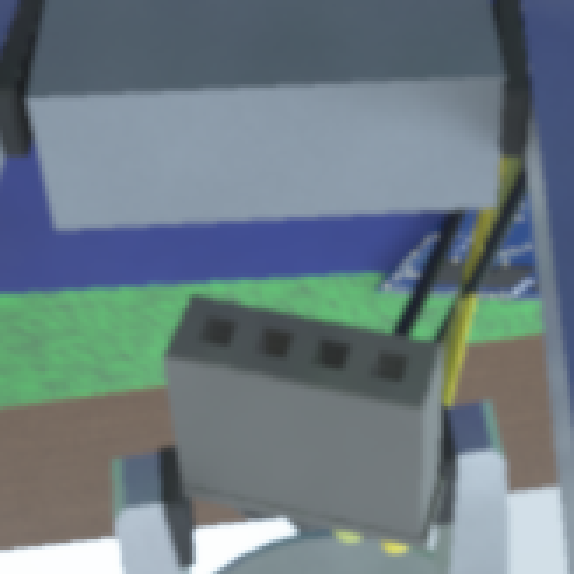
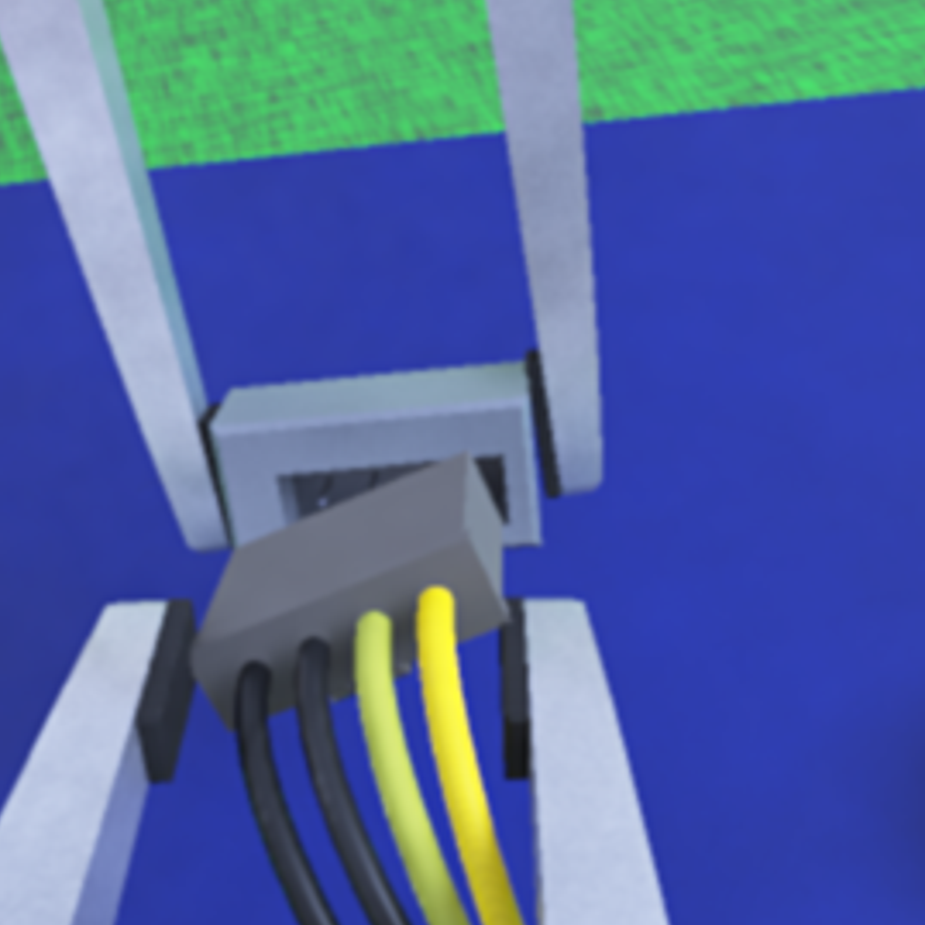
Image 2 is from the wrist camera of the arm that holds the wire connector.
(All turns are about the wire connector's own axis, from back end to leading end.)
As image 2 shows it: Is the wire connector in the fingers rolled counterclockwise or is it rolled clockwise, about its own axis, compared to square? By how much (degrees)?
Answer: 24° counterclockwise
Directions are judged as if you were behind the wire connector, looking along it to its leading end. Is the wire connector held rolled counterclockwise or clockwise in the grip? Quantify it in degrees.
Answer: 24° counterclockwise
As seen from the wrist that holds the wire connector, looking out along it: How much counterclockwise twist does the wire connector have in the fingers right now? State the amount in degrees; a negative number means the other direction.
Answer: 24
